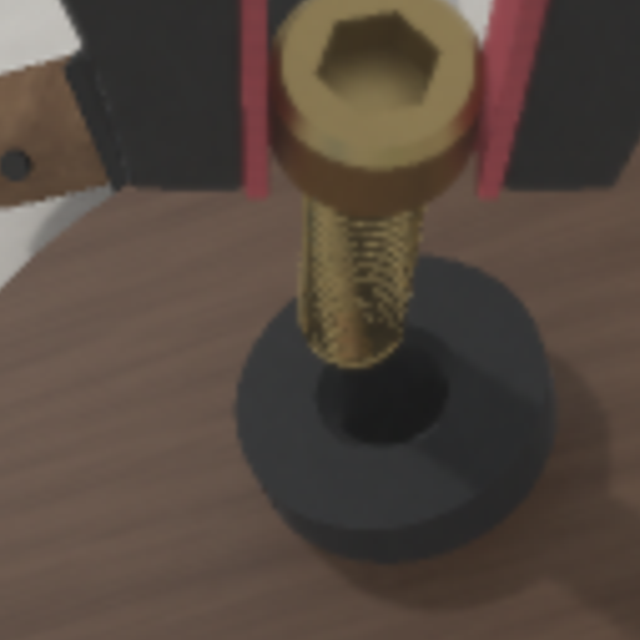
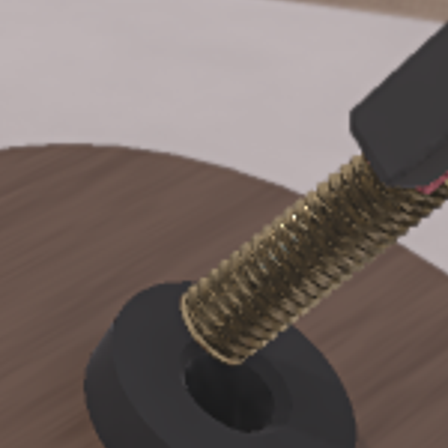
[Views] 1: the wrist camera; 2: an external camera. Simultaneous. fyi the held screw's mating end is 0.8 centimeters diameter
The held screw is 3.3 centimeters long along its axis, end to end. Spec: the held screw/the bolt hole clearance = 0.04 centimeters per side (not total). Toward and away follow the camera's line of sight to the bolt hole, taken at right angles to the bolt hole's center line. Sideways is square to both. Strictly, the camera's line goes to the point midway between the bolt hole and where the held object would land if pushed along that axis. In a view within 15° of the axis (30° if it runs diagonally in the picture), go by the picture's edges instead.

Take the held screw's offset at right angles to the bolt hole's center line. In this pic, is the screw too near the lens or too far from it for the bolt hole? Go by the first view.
Too far

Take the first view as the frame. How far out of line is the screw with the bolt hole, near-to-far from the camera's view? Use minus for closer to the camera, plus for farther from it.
+4 mm

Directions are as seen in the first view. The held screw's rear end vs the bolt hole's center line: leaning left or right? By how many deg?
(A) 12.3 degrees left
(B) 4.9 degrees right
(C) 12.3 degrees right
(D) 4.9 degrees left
C

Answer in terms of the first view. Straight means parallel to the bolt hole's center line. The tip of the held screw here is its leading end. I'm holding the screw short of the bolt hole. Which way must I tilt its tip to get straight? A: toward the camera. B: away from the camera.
A
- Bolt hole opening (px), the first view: [387, 387]
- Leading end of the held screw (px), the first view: [352, 321]
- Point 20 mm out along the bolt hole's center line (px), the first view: [319, 226]
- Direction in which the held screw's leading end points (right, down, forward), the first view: [0.00, 0.30, 0.95]
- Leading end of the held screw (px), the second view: [210, 329]
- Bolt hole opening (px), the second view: [235, 384]
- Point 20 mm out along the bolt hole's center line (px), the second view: [347, 228]
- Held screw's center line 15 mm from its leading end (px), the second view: [337, 228]
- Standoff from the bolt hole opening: 3 mm
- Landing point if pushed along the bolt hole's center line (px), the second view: [193, 354]
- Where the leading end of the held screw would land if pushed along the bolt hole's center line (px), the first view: [362, 344]

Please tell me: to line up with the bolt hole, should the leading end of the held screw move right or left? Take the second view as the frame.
Right

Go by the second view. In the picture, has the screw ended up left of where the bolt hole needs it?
Yes
